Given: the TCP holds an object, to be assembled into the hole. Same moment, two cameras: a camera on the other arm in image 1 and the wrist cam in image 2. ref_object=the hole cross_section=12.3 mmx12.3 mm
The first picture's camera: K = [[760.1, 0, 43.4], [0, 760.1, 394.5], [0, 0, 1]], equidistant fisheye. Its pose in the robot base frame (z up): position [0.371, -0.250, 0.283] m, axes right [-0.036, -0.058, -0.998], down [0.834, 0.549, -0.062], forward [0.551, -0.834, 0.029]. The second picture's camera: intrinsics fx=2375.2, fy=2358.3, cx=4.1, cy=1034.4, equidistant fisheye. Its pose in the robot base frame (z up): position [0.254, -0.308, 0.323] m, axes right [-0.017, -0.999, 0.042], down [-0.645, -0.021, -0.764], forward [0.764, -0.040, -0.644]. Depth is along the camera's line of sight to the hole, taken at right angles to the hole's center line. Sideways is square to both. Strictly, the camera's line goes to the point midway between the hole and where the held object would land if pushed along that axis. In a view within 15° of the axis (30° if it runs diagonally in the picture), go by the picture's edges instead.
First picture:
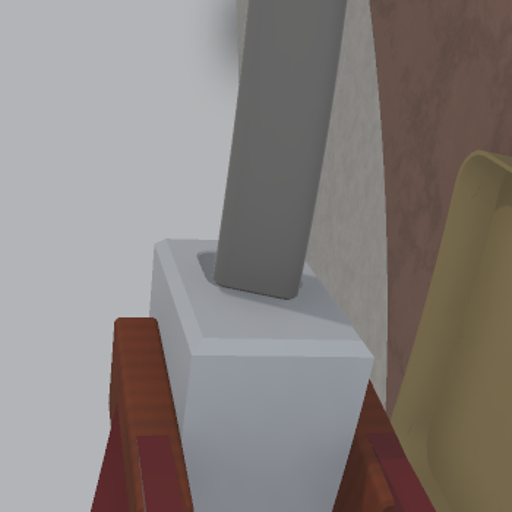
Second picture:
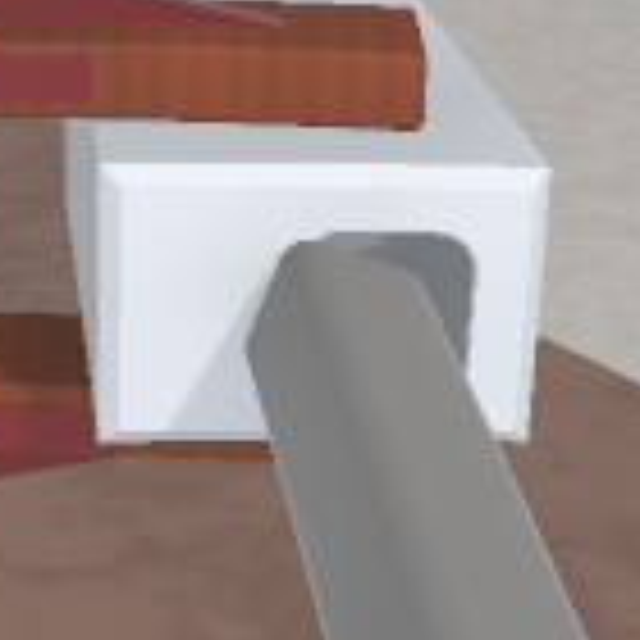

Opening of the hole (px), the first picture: [248, 269]
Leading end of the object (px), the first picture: [257, 278]
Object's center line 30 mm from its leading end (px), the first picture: [293, 41]
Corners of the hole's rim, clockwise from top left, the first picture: [194, 249], [280, 252], [306, 290], [212, 288]
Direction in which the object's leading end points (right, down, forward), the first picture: [-0.04, 0.84, 0.54]
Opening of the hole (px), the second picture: [385, 315]
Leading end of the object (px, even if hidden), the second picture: [333, 319]
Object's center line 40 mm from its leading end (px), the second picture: [437, 598]
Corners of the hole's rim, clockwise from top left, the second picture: [302, 234], [476, 236], [464, 395], [296, 394]
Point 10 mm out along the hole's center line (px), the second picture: [409, 367]
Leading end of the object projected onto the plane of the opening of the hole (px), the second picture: [332, 317]
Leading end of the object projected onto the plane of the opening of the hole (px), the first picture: [256, 281]
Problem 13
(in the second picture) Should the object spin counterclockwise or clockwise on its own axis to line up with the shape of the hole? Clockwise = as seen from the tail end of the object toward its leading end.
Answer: Counterclockwise
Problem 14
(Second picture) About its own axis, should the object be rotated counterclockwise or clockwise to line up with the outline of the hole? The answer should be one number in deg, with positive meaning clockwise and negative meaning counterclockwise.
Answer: -19
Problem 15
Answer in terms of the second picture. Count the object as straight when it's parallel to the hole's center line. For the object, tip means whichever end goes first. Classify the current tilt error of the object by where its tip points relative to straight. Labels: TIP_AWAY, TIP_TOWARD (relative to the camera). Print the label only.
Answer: TIP_TOWARD
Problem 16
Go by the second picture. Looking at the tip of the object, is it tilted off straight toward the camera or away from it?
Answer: Toward
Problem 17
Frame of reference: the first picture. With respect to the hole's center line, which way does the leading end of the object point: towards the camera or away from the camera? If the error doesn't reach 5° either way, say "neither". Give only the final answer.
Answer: neither
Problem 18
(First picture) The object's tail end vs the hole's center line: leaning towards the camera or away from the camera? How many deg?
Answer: Away, 1°
